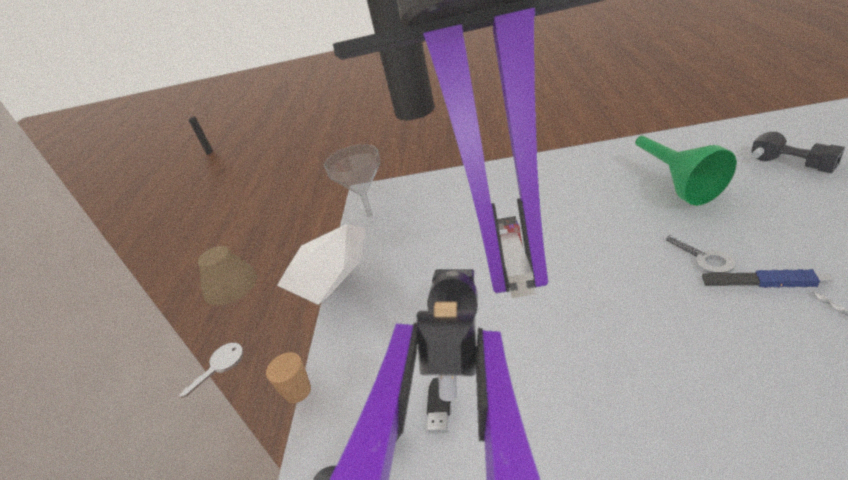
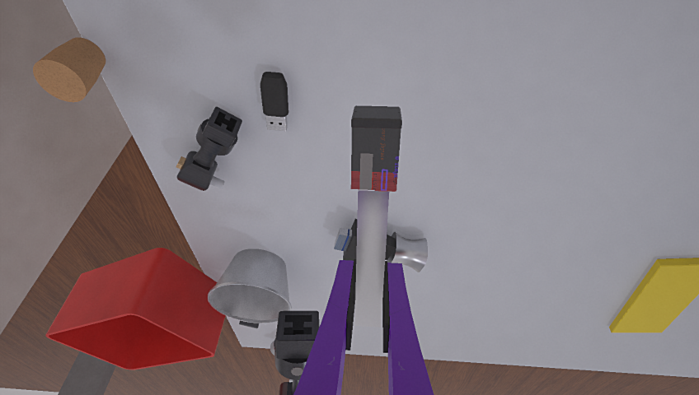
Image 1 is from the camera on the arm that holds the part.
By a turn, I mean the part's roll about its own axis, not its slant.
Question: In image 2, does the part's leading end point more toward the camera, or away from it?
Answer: Toward

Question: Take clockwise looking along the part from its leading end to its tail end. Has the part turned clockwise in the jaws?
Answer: Yes

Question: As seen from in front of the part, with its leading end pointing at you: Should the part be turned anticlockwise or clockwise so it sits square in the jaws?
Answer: Anticlockwise

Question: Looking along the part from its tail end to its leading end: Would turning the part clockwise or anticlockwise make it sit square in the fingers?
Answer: Clockwise
